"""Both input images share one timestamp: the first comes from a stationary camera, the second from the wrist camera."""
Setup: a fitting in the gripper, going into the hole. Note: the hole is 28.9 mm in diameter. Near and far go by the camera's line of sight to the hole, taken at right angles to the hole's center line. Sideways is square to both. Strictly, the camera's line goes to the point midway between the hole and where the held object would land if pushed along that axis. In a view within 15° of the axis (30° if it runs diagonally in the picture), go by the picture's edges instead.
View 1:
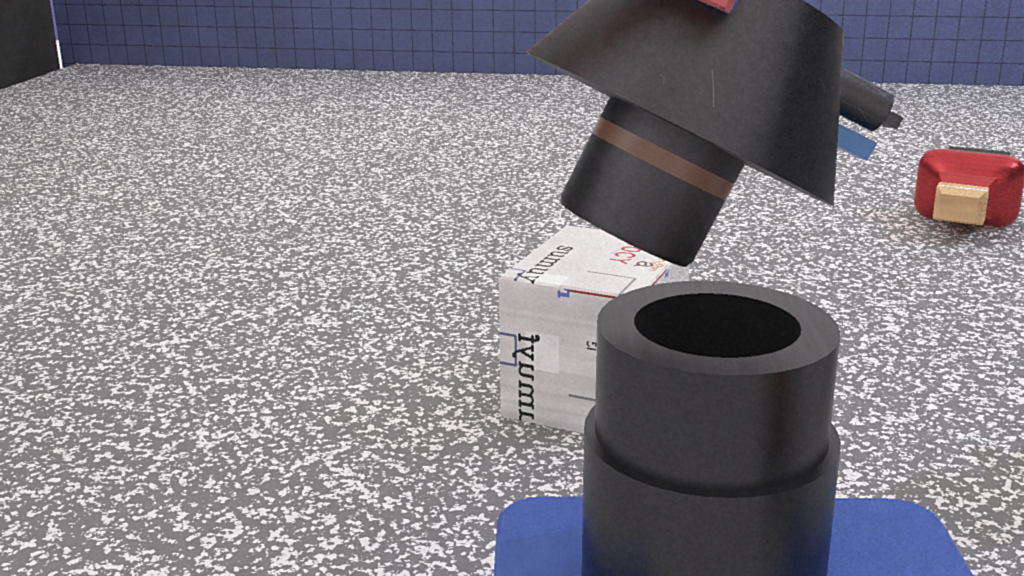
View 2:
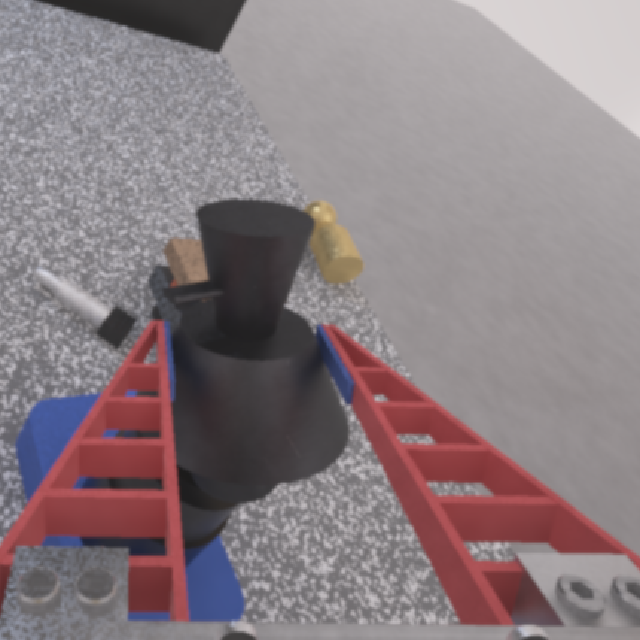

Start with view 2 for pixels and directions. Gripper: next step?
Tilt the fitting's top 28 degrees to the right and 4 degrees toward the viewer, pivoting on its tip. Move the fitting 12.7 mm to the left and 10.9 mm away from the viewer. Then push it straight in.
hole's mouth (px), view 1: (716, 323)
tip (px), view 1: (623, 234)
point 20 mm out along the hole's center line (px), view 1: (723, 214)
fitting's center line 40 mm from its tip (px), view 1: (733, 22)
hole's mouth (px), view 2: (197, 443)
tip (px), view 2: (233, 471)
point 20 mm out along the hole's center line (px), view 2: (226, 408)
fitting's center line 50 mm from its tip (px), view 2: (247, 310)
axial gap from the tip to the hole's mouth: 15.3 mm
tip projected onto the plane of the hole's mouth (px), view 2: (210, 496)
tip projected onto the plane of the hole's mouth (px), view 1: (621, 315)

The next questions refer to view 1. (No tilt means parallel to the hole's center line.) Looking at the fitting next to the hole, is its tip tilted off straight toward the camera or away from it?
Its tip is tilted off toward the camera.

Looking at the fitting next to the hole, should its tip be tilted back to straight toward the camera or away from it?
Its tip should be tilted back away from the camera.

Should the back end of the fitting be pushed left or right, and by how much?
Left, 25°
